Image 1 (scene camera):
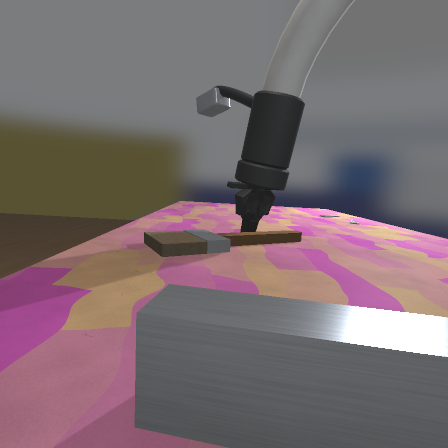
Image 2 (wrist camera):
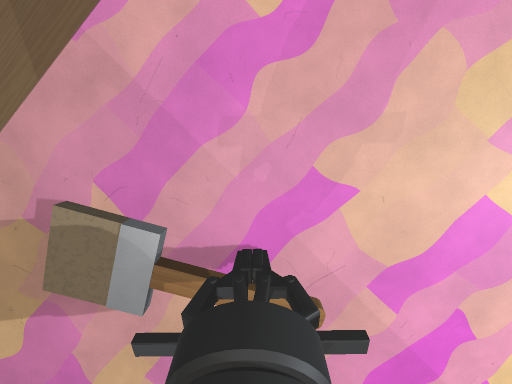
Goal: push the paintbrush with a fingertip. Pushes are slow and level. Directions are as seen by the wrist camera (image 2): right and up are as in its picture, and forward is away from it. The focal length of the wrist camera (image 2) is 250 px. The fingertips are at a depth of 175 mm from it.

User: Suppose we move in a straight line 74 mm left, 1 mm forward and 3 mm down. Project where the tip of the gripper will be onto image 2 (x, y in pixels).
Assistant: (147, 259)

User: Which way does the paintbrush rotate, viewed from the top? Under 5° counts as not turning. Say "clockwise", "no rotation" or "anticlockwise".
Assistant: no rotation
